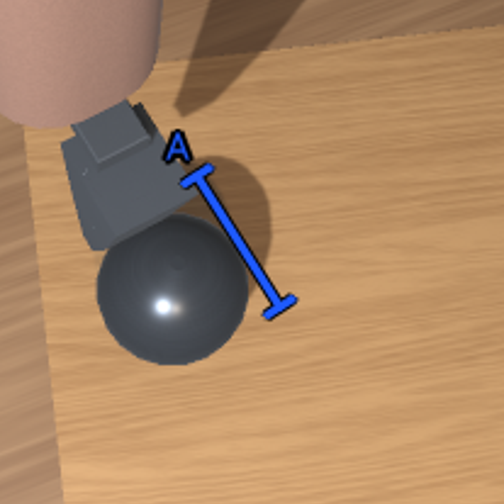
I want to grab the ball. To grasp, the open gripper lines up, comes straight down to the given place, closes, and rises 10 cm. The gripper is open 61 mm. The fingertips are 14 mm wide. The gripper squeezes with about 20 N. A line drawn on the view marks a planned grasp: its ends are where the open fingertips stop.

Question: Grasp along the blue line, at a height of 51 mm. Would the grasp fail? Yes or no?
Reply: Yes
